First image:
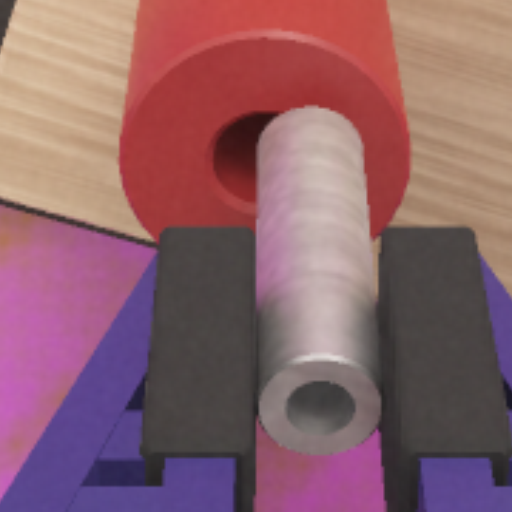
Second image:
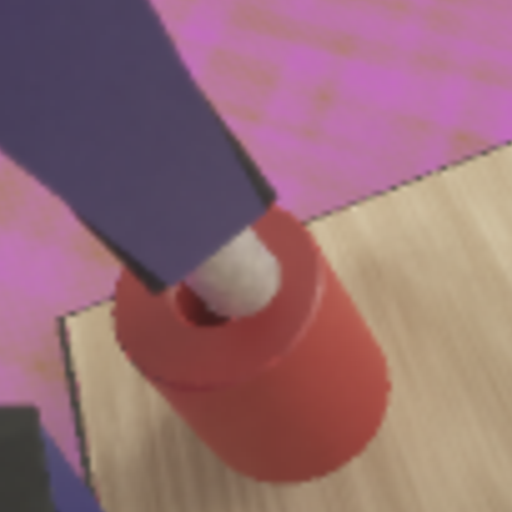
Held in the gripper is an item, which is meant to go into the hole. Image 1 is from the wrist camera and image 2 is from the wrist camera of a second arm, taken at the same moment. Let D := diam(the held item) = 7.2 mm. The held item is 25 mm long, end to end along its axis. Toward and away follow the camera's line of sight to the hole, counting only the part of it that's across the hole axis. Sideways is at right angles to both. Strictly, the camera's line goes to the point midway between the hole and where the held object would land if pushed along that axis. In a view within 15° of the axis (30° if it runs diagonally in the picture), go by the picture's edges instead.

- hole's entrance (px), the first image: (265, 163)
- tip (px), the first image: (309, 151)
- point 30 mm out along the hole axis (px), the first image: (270, 455)
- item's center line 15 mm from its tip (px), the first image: (315, 291)
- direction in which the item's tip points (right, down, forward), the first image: [0.00, -0.43, 0.90]
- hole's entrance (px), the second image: (211, 288)
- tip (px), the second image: (240, 281)
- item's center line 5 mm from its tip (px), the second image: (217, 255)
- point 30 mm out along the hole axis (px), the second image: (68, 98)
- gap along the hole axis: 2.3 mm
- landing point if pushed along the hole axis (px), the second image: (249, 294)
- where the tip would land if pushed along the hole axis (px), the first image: (308, 134)

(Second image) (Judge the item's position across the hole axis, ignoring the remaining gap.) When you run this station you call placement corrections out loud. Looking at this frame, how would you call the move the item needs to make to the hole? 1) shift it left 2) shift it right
1

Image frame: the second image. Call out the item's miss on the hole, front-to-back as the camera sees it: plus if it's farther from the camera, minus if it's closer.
-2.9 mm

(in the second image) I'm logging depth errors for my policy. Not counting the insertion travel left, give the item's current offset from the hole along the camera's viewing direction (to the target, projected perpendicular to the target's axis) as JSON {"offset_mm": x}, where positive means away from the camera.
{"offset_mm": -2.9}

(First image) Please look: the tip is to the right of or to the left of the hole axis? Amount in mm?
right, 3.1 mm

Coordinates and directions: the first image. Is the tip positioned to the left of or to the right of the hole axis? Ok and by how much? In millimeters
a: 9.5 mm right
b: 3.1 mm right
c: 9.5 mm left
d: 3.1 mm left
b
